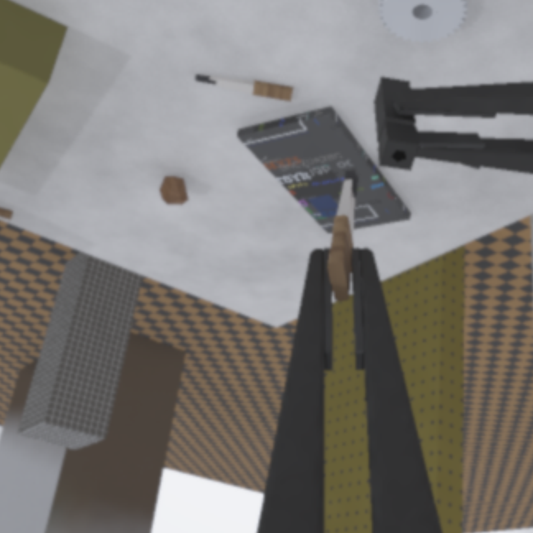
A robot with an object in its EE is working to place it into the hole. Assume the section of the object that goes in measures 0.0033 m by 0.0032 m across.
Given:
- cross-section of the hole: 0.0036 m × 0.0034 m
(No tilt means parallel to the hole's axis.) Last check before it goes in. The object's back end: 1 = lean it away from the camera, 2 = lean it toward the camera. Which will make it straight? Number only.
1

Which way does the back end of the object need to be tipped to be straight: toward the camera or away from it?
The back end needs to be tipped away from the camera.

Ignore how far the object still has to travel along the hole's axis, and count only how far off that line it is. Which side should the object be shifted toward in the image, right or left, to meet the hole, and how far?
Right, 11 mm

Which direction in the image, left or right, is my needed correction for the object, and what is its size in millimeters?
Right, 11 mm

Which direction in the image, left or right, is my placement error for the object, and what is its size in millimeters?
Left, 11 mm

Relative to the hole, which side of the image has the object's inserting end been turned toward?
Right
